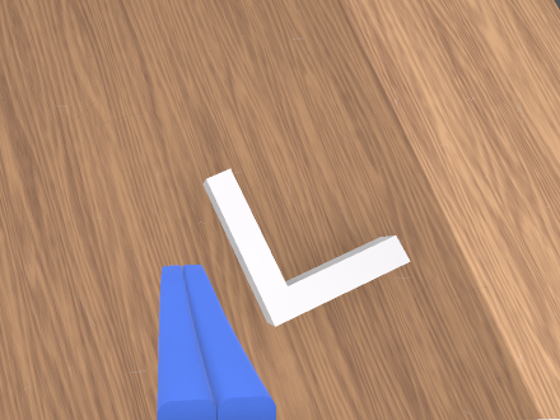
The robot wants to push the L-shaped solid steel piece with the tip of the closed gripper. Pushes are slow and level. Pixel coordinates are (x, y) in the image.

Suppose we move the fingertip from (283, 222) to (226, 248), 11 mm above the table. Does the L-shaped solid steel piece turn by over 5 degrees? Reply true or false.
true
